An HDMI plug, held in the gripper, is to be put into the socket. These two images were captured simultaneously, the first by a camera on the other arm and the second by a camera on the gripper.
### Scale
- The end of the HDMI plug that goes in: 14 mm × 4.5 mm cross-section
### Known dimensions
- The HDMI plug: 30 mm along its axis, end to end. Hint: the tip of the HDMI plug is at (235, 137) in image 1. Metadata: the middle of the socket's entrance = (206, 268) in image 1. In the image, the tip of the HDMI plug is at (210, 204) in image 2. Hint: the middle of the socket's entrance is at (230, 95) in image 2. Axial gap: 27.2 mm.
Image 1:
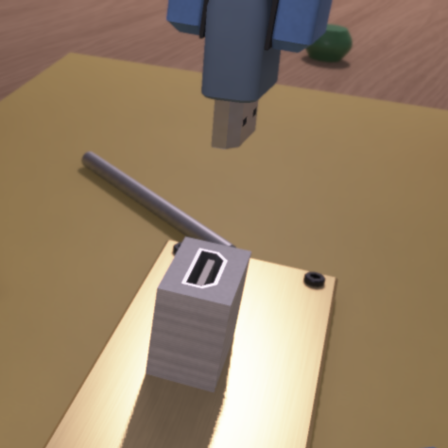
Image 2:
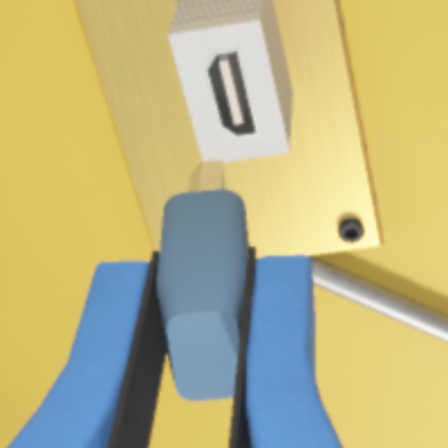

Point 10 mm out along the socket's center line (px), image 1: (214, 223)
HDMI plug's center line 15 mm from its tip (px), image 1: (242, 55)
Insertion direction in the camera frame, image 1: [-0.05, 0.87, 0.48]
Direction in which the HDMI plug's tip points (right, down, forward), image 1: [0.02, 0.89, 0.46]
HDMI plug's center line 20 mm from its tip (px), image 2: (207, 298)
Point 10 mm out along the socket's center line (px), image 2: (225, 128)
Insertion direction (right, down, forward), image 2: [-0.01, -0.52, 0.86]
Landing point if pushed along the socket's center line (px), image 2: (226, 104)
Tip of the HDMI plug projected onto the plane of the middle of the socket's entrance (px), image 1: (212, 266)

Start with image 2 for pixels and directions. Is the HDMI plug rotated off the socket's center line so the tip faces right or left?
Left

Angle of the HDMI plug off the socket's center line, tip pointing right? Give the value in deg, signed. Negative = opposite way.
-4

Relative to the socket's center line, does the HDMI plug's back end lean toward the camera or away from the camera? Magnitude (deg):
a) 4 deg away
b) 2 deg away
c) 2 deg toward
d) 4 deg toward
c

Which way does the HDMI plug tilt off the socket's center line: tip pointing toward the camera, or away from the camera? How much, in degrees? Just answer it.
2 deg away

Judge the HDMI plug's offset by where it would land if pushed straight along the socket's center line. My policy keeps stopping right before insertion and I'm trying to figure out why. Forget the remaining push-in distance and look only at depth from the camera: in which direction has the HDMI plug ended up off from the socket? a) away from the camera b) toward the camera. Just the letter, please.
a

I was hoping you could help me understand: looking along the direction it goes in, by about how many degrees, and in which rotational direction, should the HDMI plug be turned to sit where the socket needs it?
7° counterclockwise

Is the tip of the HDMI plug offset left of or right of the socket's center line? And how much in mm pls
0.4 mm left
